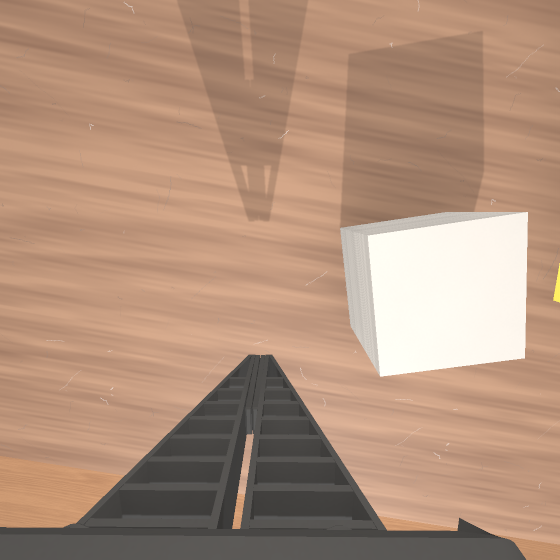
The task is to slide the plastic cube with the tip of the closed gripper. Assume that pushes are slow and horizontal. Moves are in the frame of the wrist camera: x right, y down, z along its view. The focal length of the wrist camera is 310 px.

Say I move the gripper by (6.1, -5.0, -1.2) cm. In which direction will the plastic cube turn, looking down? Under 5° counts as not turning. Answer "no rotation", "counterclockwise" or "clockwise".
clockwise

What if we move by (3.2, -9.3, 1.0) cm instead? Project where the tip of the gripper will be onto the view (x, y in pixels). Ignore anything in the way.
(331, 155)

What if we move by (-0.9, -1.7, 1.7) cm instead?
(243, 319)

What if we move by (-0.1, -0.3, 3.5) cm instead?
(263, 342)

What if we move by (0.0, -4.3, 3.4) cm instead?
(264, 267)

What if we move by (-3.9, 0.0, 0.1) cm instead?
(170, 364)

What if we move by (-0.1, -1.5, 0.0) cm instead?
(258, 329)

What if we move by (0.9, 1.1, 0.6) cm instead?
(282, 386)
